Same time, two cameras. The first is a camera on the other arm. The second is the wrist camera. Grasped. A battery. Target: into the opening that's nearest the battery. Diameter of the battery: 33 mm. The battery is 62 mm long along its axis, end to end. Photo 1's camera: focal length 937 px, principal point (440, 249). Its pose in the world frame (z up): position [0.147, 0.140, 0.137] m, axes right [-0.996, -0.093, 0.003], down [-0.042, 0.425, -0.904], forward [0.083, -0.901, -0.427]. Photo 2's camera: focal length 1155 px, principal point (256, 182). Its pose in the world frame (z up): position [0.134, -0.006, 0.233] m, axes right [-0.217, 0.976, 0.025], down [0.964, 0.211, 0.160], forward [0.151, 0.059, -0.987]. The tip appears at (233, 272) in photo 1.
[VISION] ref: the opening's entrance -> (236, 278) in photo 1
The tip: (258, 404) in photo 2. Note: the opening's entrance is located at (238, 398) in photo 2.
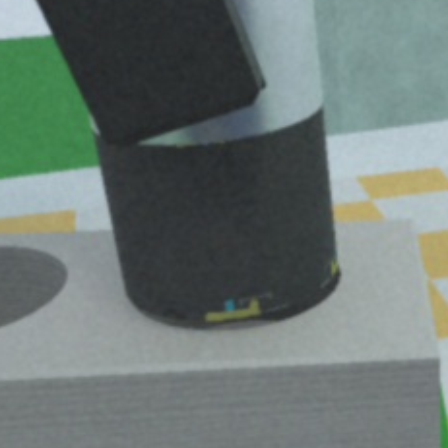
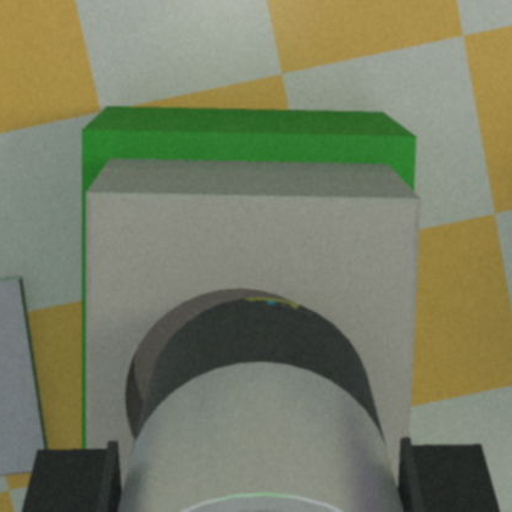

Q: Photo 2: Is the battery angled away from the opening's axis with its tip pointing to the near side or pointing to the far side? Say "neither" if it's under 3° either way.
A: neither
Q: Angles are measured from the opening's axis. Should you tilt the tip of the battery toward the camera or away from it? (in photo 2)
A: away
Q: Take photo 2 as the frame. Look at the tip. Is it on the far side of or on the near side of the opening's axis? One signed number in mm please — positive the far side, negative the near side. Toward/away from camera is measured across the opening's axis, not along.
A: 0.2
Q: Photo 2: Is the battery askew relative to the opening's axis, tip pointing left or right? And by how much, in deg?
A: 1° right
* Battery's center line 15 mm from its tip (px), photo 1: (220, 183)
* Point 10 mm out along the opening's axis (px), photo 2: (238, 422)
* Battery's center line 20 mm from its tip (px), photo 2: (259, 464)
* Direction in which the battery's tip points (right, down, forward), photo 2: [0.00, -0.20, 0.98]
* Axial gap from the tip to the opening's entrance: 2.6 mm
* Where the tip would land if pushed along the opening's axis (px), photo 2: (258, 398)
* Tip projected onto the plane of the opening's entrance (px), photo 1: (234, 287)
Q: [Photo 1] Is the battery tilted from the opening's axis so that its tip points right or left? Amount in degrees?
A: 2° right
